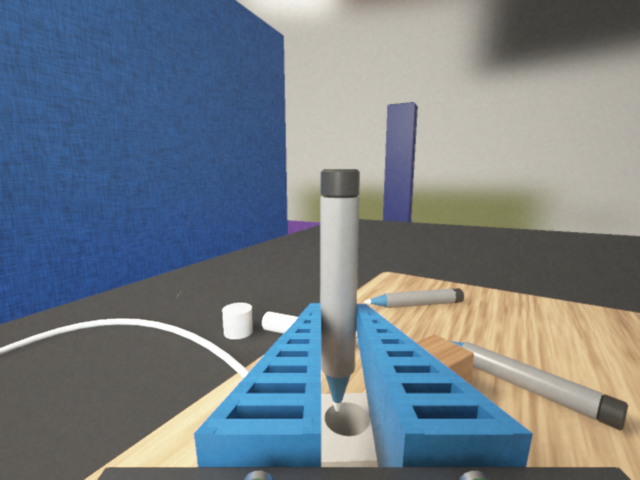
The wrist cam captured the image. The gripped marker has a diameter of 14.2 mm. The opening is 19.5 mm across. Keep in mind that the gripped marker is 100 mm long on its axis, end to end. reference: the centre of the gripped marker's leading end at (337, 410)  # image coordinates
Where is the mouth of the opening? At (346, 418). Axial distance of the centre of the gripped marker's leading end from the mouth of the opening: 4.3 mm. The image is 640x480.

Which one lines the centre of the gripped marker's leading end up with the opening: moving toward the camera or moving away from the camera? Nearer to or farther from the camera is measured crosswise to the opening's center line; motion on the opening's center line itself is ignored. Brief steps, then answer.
Bottom at (337, 410), opening at (346, 418)
Gap along the axis ≈ 4.3 mm
Pushed straight in, it lands at (337, 419)
Its miss has a component of 1.5 px toward the camera
Scale that way ≈ 1.75 px/mm
Offset = 1.5 / 1.75 = 0.9 mm
Answer: away
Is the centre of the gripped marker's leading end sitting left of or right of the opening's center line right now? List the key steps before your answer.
Bottom at (337, 410), opening at (346, 418)
Gap along the axis ≈ 4.3 mm
Pushed straight in, it lands at (337, 419)
Its miss has a component of 9.7 px left
Scale that way ≈ 2.34 px/mm
Offset = 9.7 / 2.34 = 4.1 mm
Answer: left
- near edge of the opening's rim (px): (347, 436)
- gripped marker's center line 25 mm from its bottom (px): (338, 356)
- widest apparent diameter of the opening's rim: 46 px
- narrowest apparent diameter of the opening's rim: 34 px
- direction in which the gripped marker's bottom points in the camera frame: [0.00, 0.98, 0.20]
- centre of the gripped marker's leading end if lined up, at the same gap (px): (347, 409)
